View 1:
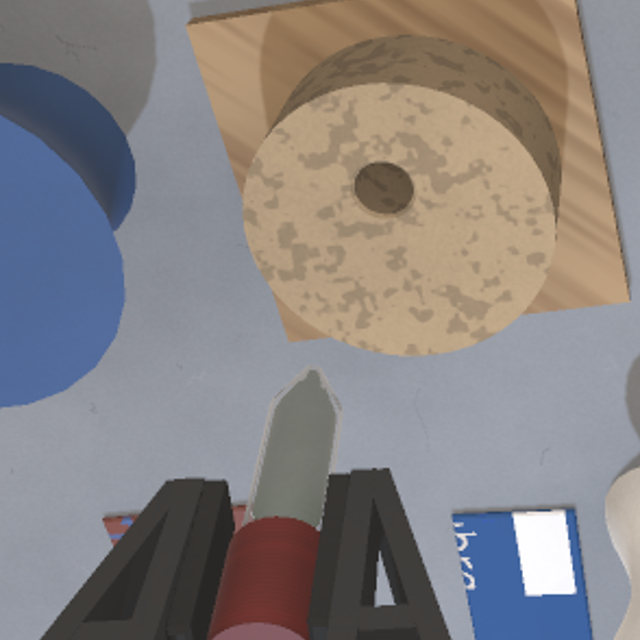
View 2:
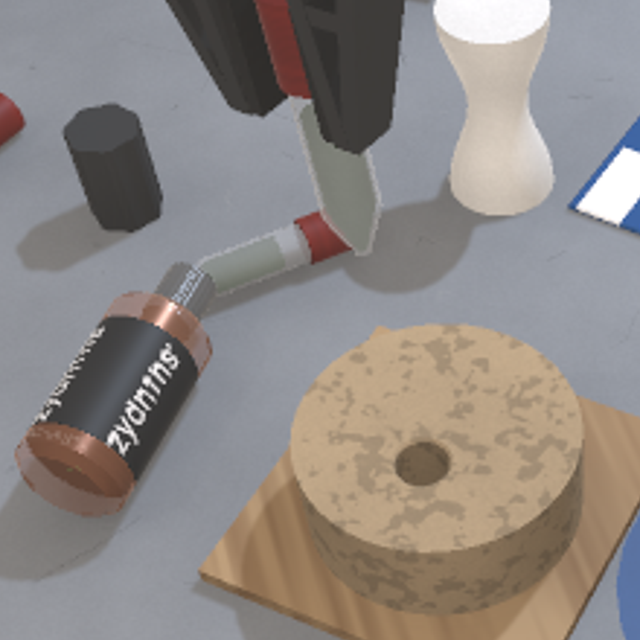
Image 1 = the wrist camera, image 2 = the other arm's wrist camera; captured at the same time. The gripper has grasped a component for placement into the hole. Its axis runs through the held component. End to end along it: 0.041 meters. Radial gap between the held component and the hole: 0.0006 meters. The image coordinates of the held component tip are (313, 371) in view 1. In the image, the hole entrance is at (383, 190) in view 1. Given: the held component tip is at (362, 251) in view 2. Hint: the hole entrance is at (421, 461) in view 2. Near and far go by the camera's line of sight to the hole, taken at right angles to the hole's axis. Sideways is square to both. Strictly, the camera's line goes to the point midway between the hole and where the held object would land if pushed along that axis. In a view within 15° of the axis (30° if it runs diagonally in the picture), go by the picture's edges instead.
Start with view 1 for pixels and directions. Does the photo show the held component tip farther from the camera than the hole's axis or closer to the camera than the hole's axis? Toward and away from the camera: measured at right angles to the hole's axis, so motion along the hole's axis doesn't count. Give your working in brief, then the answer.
View 1: tip at (313, 371), hole at (383, 190)
View 2: tip at (362, 251), hole at (421, 461)
Let g be the gap along the axis, d the offset away from view 1's camera, and s the offset to the right in view 1
s ≈ -0.4 mm
In view 1 it looks 22.7 mm out along the axis: 0.52 g + 0.86 d = 22.7
In view 2 it looks -3.8 mm across the axis (right is positive): 0.91 d - 0.41 s = -3.8
Solving: g = 50.9 mm, d = -4.4 mm
=> closer
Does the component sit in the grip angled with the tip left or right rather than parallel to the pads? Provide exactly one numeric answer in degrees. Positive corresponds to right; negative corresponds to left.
0
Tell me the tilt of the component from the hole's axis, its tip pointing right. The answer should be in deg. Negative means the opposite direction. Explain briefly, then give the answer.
Tip at (313, 371)
30 mm back along its center line: (277, 569)
If it were straight, that would be at (241, 566)
The difference has a component of 34.0 px right
At about 10.52 px/mm, that's 34.0 / 10.52 = 3.2 mm
Its tail end leans asin(3.2 / 30) = 6° that way, so its tip points left
=> -6
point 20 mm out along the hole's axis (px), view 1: (358, 258)
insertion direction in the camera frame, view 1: [0.06, -0.43, 0.90]
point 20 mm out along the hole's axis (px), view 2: (410, 384)
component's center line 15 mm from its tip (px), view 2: (339, 162)
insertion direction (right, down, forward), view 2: [0.01, 0.58, 0.81]
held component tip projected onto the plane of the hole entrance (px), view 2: (400, 475)
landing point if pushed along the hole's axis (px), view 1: (389, 166)
